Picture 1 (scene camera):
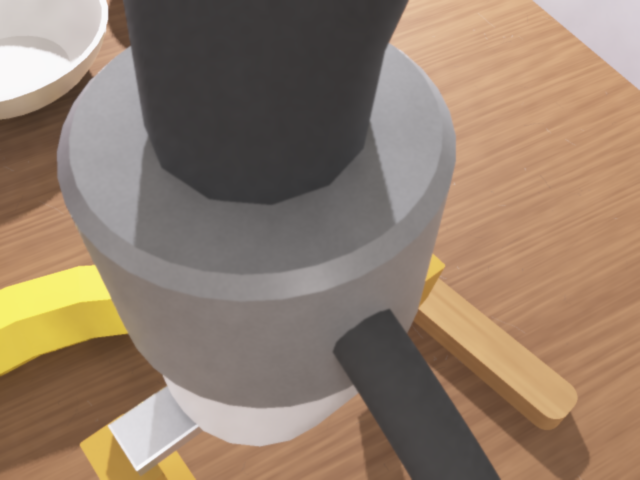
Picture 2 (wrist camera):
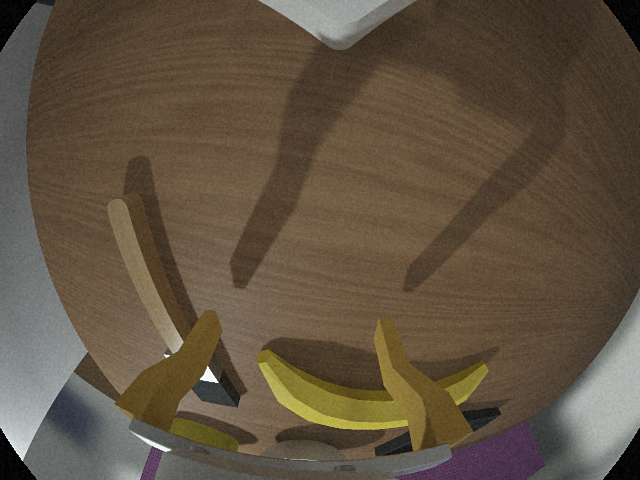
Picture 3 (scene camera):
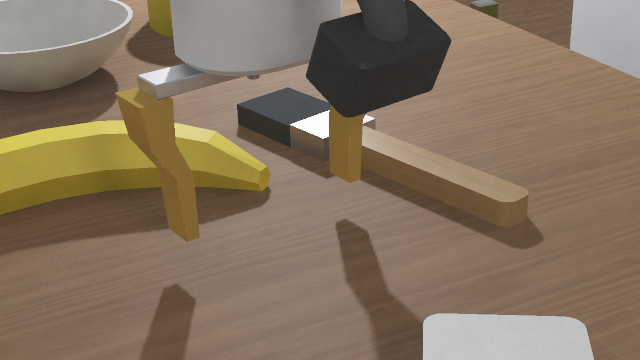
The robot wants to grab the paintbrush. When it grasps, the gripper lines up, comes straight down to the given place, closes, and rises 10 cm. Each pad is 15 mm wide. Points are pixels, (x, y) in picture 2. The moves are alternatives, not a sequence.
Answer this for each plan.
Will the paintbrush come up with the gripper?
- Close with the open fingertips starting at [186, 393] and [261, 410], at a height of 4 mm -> No.
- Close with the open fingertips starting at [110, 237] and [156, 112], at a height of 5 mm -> No.
